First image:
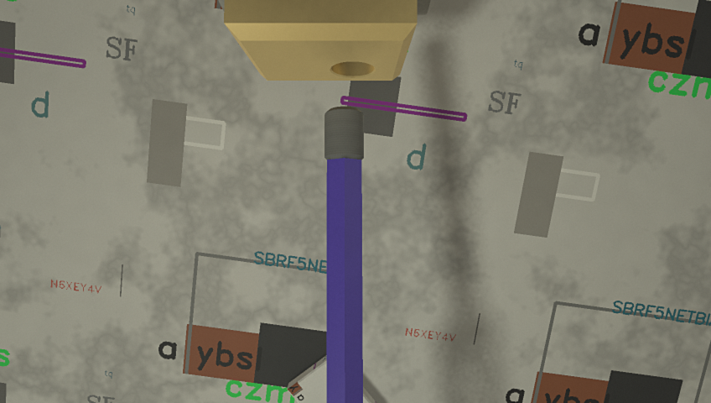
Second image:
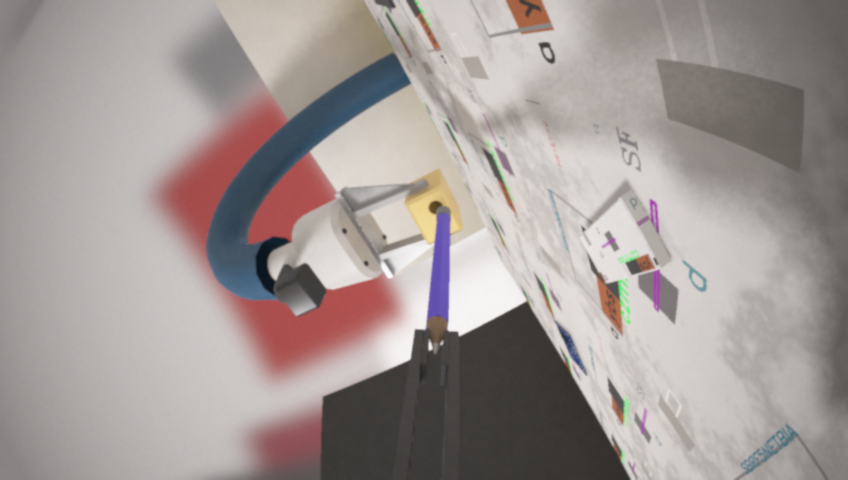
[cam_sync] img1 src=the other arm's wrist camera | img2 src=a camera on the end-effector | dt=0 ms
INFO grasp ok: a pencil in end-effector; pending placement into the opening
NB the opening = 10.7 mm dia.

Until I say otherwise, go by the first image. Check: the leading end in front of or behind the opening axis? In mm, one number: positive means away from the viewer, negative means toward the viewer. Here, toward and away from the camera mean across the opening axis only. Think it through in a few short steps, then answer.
The first image: leading end at [344, 111], opening at [352, 70]
The second image: leading end at [443, 212], opening at [436, 207]
Let g be the gap along the axis, d the offset away from the first image's camera, and s the offset to the right in the first image
s ≈ -2.2 mm
In the first image it looks 10.1 mm out along the axis: 0.94 g + 0.34 d = 10.1
In the second image it looks 5.3 mm across the axis (right is positive): 0.91 d - 0.42 s = 5.3
Solving: g = 9.0 mm, d = 4.8 mm
=> 4.8
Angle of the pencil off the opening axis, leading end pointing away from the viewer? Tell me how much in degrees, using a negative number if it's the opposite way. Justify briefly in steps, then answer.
Leading end at [344, 111]
50 mm back along its center line: [344, 306]
If it were straight, that would be at [344, 304]
The difference has a component of 2.6 px toward the viewer
At about 0.99 px/mm, that's 2.6 / 0.99 = 2.6 mm
Its back end leans asin(2.6 / 50) = 3° that way, so its leading end points away from the viewer
=> 3
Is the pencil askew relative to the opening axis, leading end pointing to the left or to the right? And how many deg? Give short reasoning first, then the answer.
Leading end at [344, 111]
50 mm back along its center line: [344, 306]
If it were straight, that would be at [344, 304]
The difference has a component of 0.6 px to the right
At about 3.92 px/mm, that's 0.6 / 3.92 = 0.2 mm
Its back end leans asin(0.2 / 50) = 0° that way
=> 0°
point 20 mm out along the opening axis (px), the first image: [352, 150]
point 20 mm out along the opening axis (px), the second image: [436, 218]
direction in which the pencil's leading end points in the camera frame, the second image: [0.08, -0.46, 0.88]
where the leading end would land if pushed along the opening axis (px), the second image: [443, 207]
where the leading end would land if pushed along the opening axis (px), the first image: [344, 76]
